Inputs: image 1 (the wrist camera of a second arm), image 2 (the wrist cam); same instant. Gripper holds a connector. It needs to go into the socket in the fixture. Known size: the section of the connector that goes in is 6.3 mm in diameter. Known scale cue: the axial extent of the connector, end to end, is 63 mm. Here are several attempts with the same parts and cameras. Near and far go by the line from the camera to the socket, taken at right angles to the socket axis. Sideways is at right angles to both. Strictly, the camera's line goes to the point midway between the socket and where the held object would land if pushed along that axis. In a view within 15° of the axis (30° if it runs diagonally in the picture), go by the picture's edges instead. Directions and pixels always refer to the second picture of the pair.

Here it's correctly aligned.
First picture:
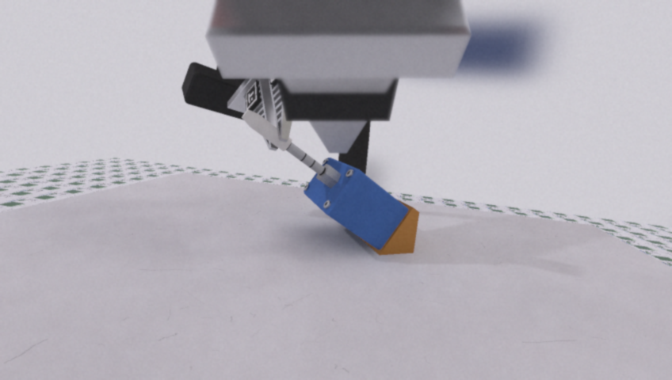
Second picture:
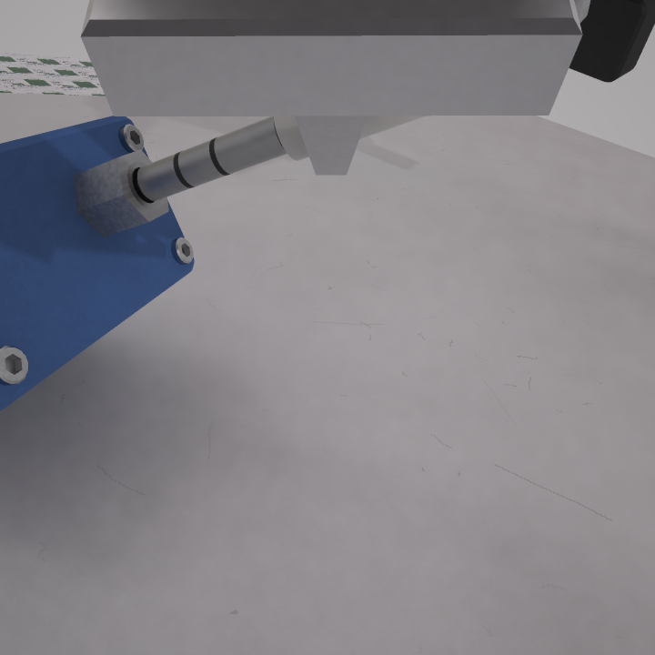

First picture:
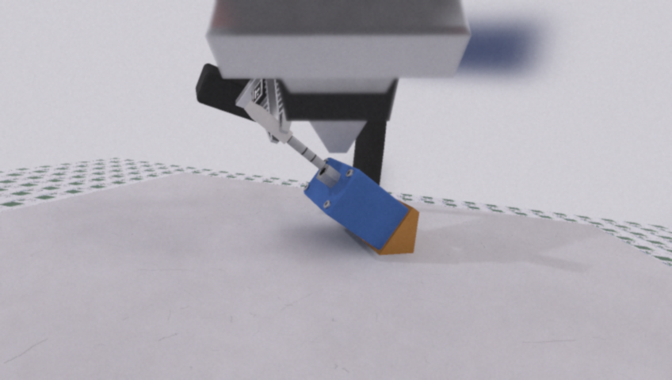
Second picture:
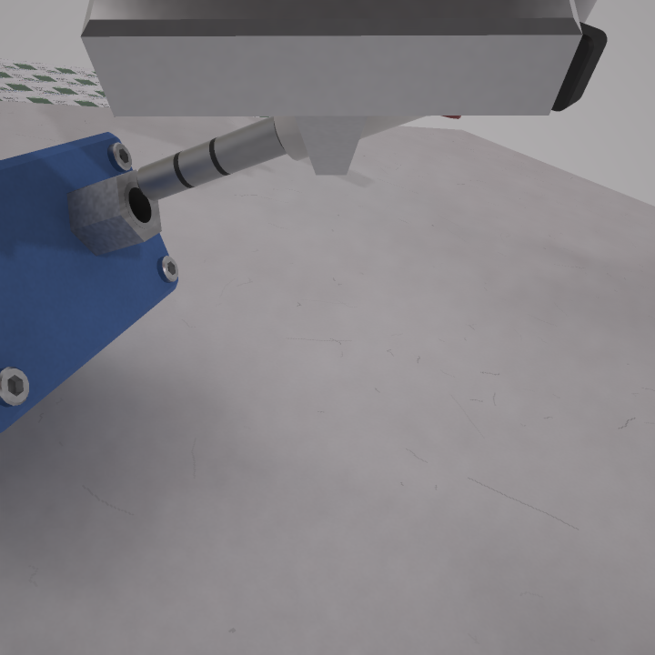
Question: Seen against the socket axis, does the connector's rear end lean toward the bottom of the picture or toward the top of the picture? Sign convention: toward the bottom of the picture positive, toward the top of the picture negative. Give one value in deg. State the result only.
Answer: -2
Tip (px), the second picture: (145, 185)
